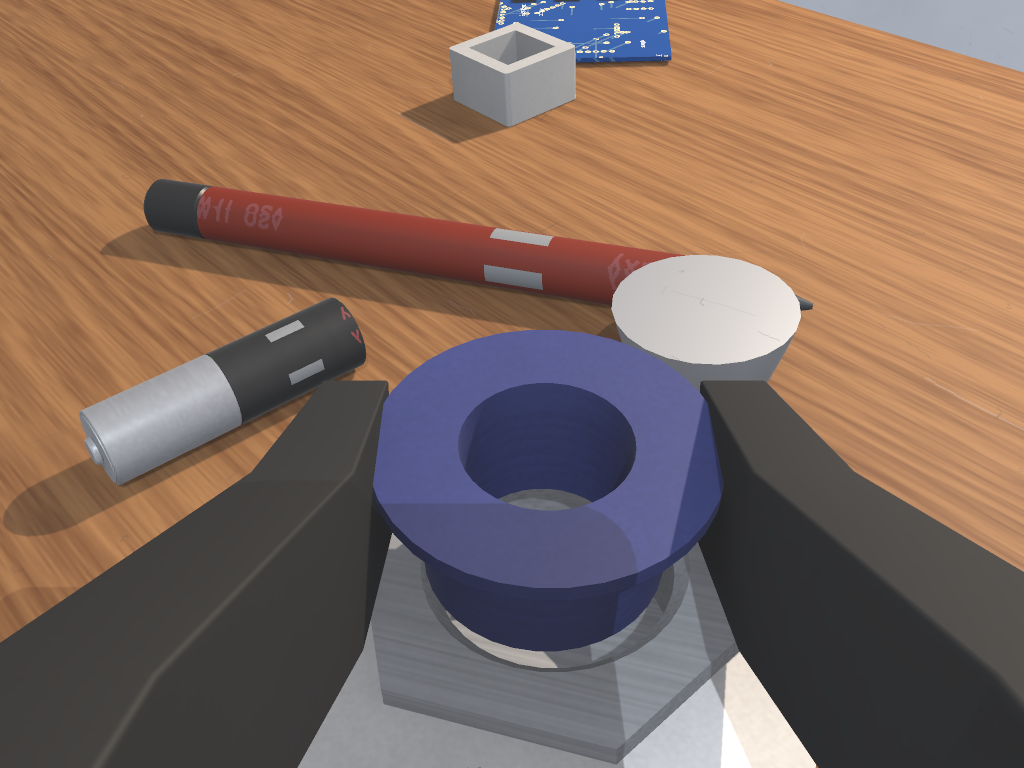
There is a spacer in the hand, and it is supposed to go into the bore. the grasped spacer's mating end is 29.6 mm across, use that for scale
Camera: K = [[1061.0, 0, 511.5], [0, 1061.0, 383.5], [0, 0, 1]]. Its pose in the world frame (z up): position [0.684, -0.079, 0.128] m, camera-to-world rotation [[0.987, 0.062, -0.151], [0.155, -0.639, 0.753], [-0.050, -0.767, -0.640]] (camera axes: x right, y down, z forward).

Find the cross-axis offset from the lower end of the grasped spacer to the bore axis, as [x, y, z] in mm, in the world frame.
[1.2, 0.4, 0.0]
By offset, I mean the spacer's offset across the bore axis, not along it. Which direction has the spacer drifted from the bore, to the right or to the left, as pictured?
It has drifted to the left.
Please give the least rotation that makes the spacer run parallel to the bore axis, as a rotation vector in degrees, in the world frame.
[-2, -3, 0]
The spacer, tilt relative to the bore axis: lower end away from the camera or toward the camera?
away
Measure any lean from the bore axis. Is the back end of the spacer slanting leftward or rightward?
It slants rightward.
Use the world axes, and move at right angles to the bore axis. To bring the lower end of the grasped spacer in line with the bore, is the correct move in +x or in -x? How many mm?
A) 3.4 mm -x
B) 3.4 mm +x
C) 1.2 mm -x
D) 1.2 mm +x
D
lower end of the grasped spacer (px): [543, 548]
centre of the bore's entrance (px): [554, 558]
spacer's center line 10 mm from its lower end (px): [545, 494]
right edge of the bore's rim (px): [674, 554]
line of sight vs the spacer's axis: 39°
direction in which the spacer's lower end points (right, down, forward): [0.00, 0.74, 0.67]
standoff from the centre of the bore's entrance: 2.1 mm
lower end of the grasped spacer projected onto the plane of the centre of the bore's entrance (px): [544, 559]
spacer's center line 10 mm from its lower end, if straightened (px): [541, 492]
